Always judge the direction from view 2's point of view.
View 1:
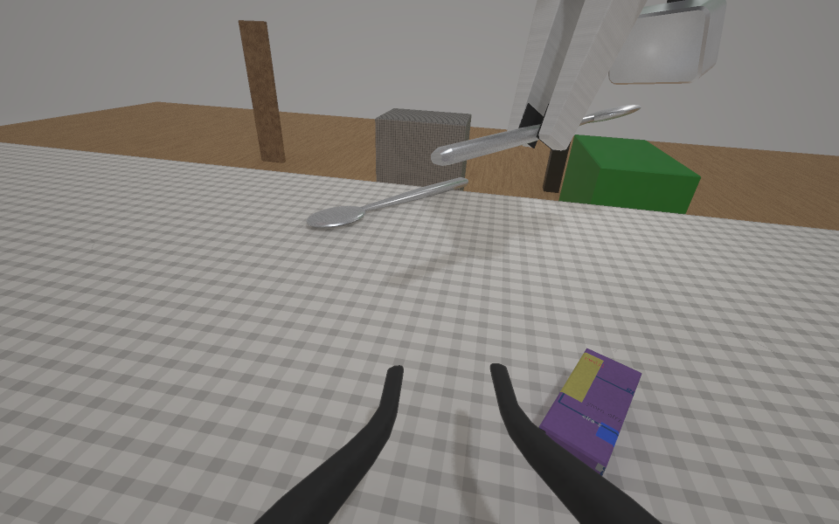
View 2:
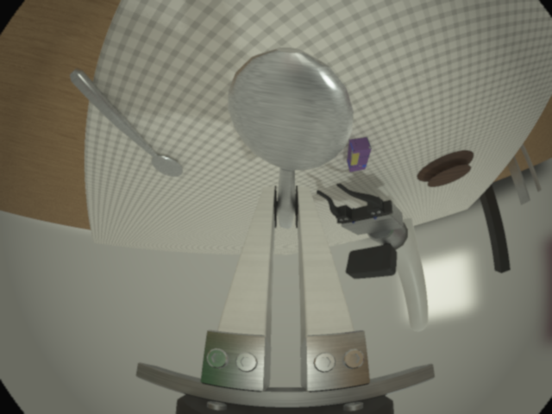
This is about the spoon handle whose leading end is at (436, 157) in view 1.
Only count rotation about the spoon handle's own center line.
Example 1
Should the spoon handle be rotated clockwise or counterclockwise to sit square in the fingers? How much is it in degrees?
counterclockwise, 13°
